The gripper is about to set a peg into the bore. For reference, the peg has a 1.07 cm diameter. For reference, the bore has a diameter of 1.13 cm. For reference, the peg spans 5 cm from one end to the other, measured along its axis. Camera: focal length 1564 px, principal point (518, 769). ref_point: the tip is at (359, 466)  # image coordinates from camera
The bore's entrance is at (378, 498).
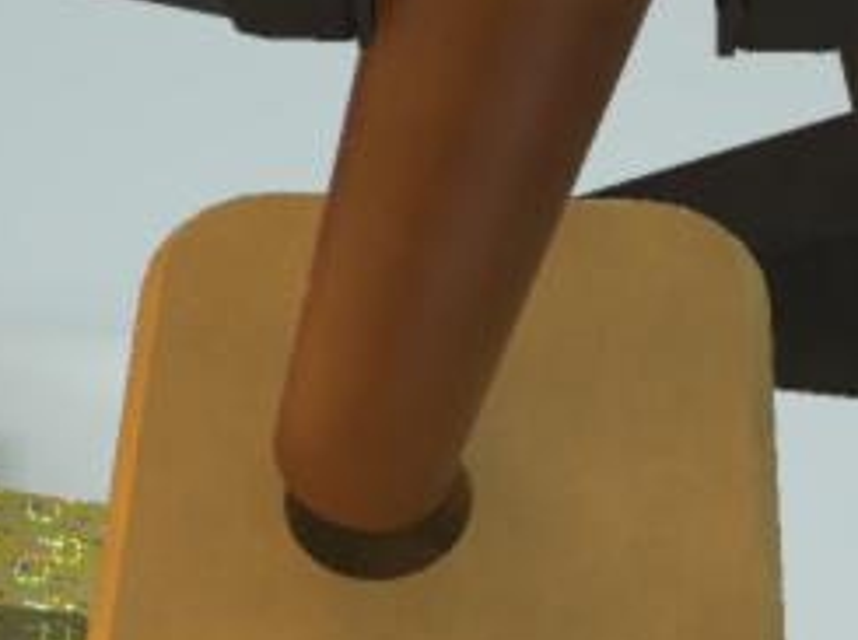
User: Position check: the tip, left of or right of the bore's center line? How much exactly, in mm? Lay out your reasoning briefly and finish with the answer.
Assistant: Tip at (359, 466), bore at (378, 498)
Gap along the axis ≈ 1.2 mm
Pushed straight in, it lands at (361, 477)
Its miss has a component of 14.2 px left
Scale that way ≈ 16.69 px/mm
Offset = 14.2 / 16.69 = 0.9 mm
Answer: left, 0.9 mm

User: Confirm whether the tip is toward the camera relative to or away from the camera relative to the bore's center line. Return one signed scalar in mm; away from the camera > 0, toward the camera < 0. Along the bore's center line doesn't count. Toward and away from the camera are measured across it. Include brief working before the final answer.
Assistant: Tip at (359, 466), bore at (378, 498)
Gap along the axis ≈ 1.2 mm
Pushed straight in, it lands at (361, 477)
Its miss has a component of 23.1 px away from the camera
Scale that way ≈ 14.08 px/mm
Offset = 23.1 / 14.08 = 1.6 mm
Answer: +1.6

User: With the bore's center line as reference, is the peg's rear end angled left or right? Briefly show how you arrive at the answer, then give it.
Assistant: Tip at (359, 466)
30 mm back along its center line: (484, 73)
If it were straight, that would be at (296, 57)
The difference has a component of 184.8 px right
At about 23.63 px/mm, that's 184.8 / 23.63 = 7.8 mm
Its rear end leans asin(7.8 / 30) = 15° that way, so its tip points left
Answer: right

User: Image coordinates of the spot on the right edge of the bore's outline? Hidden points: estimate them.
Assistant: (471, 486)

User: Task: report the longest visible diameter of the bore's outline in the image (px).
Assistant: 189 px

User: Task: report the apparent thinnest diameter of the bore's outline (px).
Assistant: 159 px

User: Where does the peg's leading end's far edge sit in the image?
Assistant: (352, 413)

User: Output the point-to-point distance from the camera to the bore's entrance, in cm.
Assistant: 9.5 cm

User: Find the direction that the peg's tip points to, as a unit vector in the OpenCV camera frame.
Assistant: [-0.27, 0.39, 0.88]

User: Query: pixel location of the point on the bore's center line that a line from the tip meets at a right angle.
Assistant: (377, 488)

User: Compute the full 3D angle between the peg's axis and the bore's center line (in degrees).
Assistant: 15°

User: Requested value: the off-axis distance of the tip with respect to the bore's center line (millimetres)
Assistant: 1.9 mm
